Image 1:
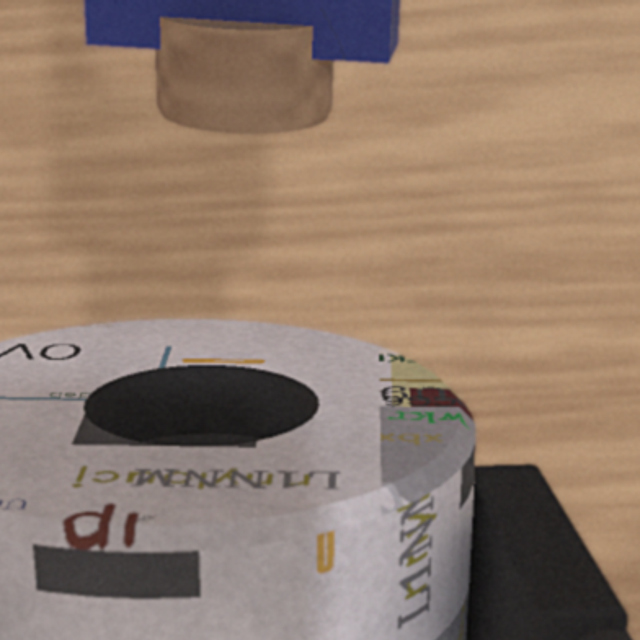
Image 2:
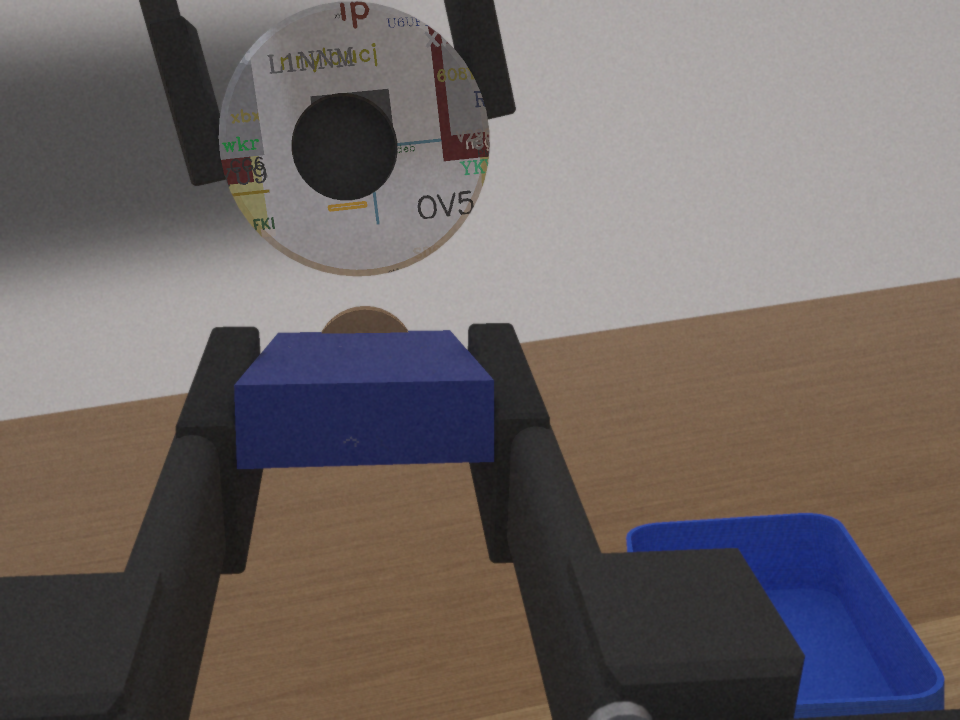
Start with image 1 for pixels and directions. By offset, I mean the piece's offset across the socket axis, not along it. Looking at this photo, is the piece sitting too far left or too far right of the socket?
It's sitting too far right.

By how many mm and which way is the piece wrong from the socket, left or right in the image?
4.4 mm right

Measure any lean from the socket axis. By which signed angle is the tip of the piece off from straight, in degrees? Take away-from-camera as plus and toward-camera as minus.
+3°

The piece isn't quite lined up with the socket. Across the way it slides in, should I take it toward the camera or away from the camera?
toward
